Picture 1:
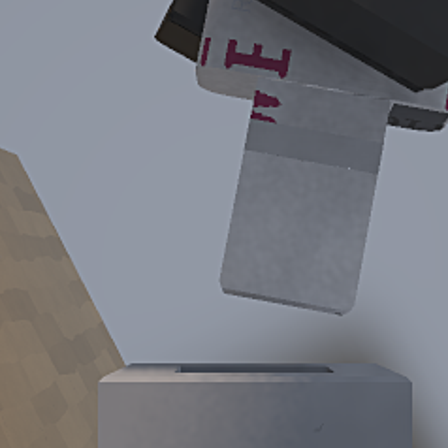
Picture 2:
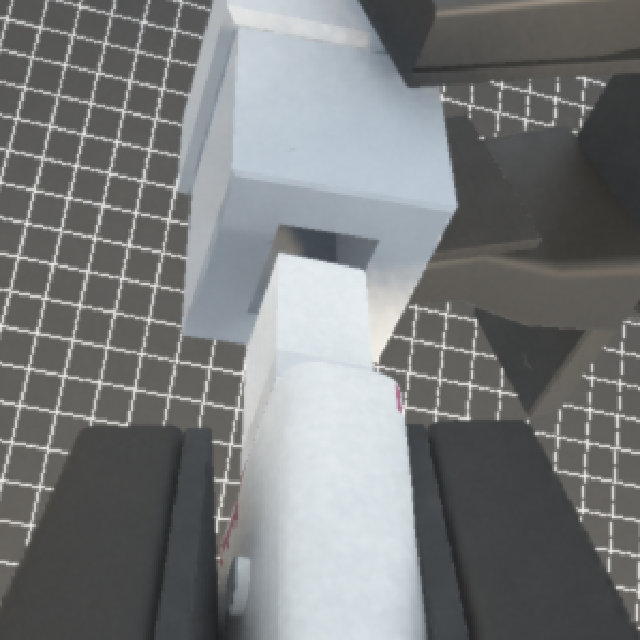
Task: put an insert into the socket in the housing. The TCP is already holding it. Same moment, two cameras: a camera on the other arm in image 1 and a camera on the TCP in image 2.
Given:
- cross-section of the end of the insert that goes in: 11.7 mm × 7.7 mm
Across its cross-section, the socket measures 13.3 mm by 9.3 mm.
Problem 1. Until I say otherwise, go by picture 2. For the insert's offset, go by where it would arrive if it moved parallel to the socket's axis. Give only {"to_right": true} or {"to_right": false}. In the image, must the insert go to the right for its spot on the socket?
{"to_right": true}
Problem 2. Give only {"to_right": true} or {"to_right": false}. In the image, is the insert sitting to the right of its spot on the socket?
{"to_right": false}
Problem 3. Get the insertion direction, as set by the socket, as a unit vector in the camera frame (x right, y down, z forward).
[-0.01, -0.69, 0.72]
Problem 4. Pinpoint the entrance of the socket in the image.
[311, 277]
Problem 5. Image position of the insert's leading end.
[304, 308]
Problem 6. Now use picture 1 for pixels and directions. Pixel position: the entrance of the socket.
[254, 369]
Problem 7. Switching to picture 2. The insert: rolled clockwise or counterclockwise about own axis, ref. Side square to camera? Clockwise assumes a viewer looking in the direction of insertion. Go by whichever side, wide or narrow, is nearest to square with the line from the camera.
clockwise
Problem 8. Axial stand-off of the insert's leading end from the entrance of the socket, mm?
5.9 mm
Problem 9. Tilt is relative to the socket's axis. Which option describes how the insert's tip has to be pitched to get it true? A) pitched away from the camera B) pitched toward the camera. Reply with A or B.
B
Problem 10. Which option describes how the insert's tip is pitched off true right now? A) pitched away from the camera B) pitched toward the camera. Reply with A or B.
A
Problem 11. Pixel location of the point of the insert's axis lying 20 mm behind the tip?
[306, 491]
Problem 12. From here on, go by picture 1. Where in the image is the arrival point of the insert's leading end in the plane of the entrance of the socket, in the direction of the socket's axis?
[284, 368]
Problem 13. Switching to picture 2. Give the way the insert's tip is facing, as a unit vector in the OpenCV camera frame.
[0.00, -0.54, 0.84]
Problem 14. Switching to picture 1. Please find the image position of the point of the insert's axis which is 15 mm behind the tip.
[314, 138]
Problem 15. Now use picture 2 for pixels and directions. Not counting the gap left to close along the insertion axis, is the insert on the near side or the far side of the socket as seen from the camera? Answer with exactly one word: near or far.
near
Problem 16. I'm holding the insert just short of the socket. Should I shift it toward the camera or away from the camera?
I should shift it away from the camera.
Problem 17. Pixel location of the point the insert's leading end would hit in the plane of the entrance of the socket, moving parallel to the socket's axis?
[303, 257]
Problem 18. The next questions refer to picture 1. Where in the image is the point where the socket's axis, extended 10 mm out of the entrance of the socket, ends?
[254, 254]
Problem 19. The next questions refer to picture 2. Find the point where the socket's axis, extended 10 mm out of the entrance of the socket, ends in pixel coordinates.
[313, 367]
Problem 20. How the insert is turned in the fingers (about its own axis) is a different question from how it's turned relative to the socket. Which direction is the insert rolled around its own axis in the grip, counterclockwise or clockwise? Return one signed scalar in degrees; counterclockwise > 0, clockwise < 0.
-16
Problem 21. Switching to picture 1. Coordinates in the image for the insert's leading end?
[284, 302]
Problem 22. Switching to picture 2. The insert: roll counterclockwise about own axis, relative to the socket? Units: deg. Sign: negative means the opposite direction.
-1
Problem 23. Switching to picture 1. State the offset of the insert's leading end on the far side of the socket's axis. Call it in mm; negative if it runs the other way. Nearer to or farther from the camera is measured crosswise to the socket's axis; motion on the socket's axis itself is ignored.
1.5
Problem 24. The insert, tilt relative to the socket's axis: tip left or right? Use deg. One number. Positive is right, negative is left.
-11
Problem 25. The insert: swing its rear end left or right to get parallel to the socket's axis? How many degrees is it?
11° left
